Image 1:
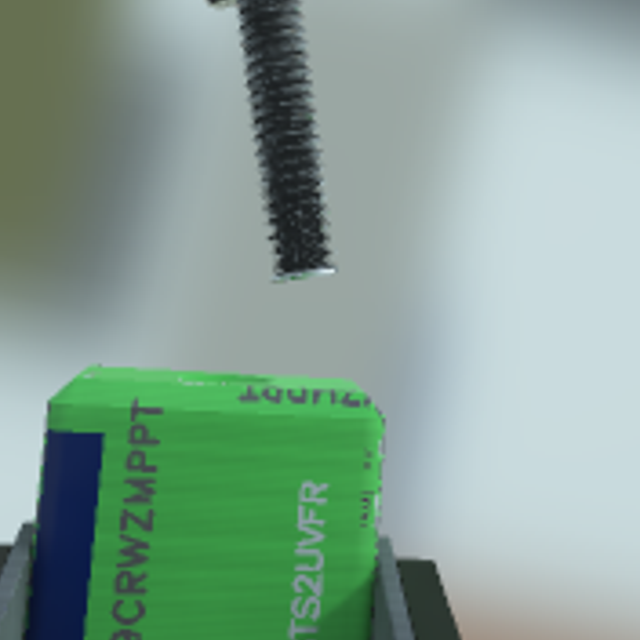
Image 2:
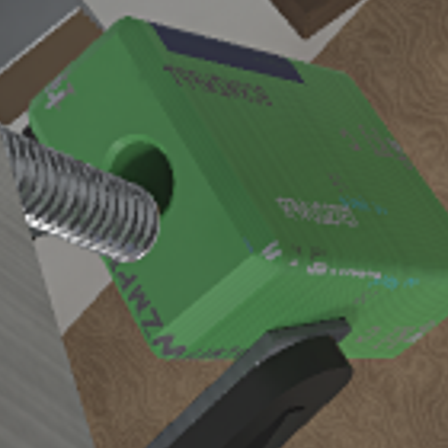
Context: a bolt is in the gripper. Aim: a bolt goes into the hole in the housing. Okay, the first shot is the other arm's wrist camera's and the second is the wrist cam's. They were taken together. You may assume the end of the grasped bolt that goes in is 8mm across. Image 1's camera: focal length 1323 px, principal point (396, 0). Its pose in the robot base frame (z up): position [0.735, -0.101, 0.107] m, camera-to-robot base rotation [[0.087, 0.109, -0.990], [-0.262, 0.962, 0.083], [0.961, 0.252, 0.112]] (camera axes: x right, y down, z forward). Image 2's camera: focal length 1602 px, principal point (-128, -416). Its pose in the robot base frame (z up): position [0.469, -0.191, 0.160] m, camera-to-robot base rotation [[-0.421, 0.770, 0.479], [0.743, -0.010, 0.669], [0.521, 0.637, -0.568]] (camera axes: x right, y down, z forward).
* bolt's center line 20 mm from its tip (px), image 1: (281, 101)
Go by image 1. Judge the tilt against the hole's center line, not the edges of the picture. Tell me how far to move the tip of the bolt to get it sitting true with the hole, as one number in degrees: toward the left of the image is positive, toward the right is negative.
12°
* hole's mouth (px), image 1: (225, 378)
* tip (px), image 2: (131, 225)
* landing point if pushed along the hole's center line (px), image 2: (186, 230)
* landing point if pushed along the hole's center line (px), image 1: (297, 380)
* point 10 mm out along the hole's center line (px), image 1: (233, 283)
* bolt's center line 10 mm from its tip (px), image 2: (72, 200)
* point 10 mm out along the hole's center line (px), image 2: (87, 174)
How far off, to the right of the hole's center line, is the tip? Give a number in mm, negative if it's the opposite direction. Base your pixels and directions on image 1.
8
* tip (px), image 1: (305, 277)
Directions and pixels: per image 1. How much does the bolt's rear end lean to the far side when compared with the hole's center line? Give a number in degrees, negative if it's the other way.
2
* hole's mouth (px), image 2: (136, 181)
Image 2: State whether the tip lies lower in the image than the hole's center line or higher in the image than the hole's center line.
lower
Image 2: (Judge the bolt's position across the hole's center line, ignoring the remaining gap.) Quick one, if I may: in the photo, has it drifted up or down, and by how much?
Down, 5 mm
